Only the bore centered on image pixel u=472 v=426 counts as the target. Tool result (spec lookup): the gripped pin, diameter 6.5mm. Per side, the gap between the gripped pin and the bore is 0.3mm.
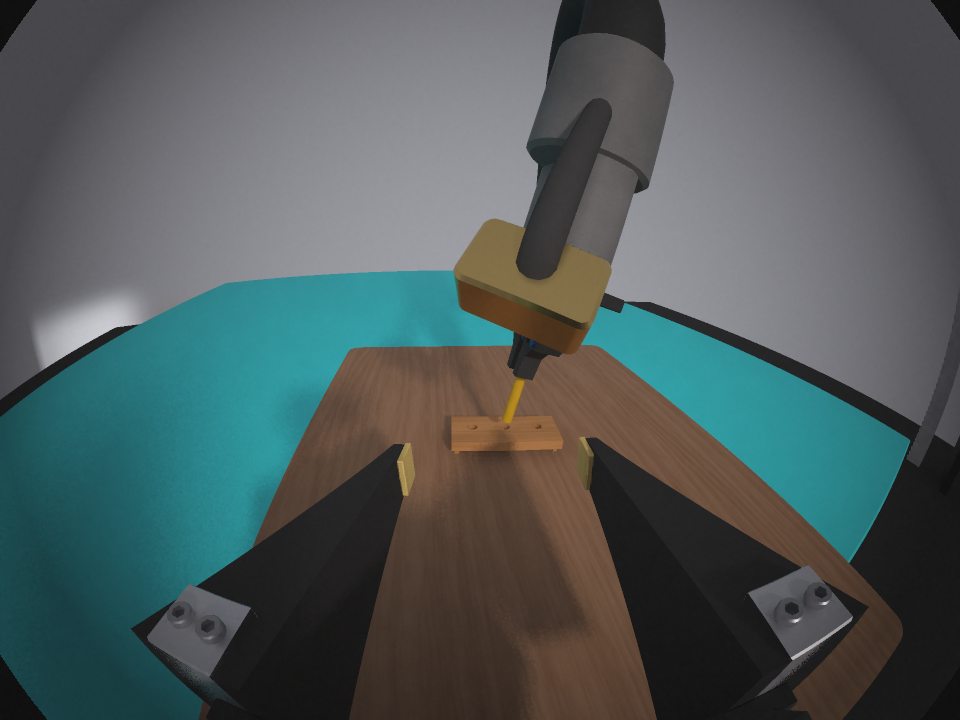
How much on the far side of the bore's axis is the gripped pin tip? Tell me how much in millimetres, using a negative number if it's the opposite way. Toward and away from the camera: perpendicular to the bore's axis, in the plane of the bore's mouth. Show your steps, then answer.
Leading end at (506, 420), bore at (472, 426)
Gap along the axis ≈ 11.0 mm
Pushed straight in, it lands at (505, 434)
Its miss has a component of 5.6 px to the near side
Scale that way ≈ 0.79 px/mm
Offset = 5.6 / 0.79 = 7.1 mm
Answer: -7.1
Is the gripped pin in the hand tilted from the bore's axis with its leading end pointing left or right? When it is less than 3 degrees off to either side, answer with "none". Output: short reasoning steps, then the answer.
Leading end at (506, 420)
30 mm back along its center line: (519, 380)
If it were straight, that would be at (510, 378)
The difference has a component of 9.8 px right
At about 1.62 px/mm, that's 9.8 / 1.62 = 6.0 mm
Its top leans asin(6.0 / 30) = 12° that way, so its leading end points left
Answer: left
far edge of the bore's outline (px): (472, 424)
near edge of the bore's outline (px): (471, 429)
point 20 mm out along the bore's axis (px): (473, 401)
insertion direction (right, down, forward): [-0.04, 0.94, 0.34]
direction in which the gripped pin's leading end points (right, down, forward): [-0.24, 0.90, 0.37]
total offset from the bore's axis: 23.6 mm
